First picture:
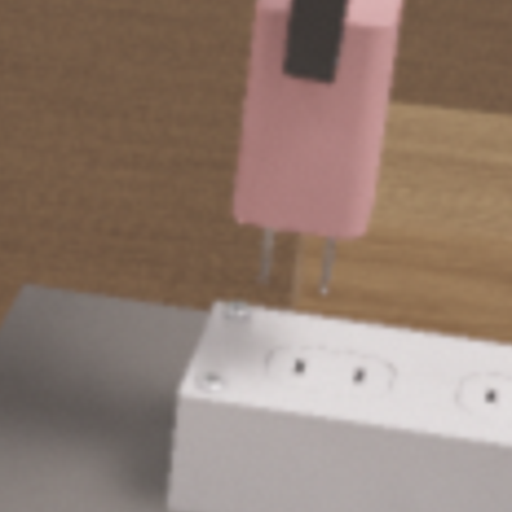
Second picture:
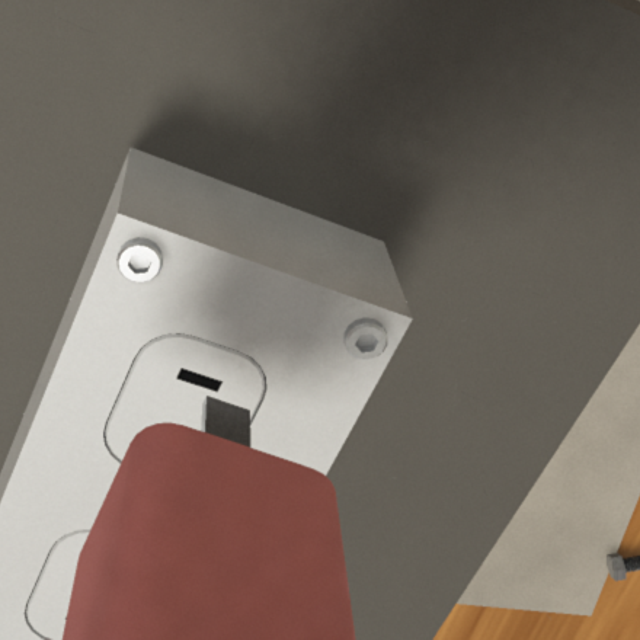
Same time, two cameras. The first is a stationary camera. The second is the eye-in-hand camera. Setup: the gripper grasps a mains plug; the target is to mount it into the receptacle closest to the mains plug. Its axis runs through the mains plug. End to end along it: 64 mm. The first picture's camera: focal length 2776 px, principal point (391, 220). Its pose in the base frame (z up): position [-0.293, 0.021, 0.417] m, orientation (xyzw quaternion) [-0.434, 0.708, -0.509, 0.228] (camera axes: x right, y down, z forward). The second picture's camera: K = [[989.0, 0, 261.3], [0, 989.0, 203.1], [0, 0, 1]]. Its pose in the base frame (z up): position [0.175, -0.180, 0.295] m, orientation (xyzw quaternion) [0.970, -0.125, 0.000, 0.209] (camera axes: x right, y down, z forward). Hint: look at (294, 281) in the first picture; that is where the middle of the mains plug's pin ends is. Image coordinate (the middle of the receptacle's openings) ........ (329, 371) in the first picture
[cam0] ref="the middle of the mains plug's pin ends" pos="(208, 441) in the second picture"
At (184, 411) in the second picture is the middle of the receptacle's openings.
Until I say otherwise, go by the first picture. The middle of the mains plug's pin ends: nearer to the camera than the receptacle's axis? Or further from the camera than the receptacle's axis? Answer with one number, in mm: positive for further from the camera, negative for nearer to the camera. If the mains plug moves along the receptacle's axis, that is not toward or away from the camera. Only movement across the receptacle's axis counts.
+1

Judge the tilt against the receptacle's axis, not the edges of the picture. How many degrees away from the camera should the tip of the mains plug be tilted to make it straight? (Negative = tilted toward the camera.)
-2°

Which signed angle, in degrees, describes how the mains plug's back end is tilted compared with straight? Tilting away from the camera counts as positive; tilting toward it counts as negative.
-2°

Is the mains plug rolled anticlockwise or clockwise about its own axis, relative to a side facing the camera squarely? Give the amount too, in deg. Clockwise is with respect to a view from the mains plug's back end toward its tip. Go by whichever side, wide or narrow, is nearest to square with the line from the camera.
Can't tell exactly from this view: probably between 16° clockwise and 14° anticlockwise. I'd look again from closer, or from another side.

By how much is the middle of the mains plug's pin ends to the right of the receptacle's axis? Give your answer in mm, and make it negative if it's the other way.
-10

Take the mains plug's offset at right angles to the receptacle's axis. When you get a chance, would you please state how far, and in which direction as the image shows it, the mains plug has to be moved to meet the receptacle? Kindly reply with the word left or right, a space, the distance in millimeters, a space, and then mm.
right 10 mm
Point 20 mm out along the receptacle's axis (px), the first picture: (340, 285)
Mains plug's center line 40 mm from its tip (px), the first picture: (317, 105)
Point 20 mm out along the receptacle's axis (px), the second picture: (181, 497)
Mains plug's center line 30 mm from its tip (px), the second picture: (201, 613)
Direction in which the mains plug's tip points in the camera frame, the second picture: [-0.02, -0.41, 0.91]
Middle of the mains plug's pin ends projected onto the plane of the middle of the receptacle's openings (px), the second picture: (208, 363)
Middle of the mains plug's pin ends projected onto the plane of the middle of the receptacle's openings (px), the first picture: (284, 364)
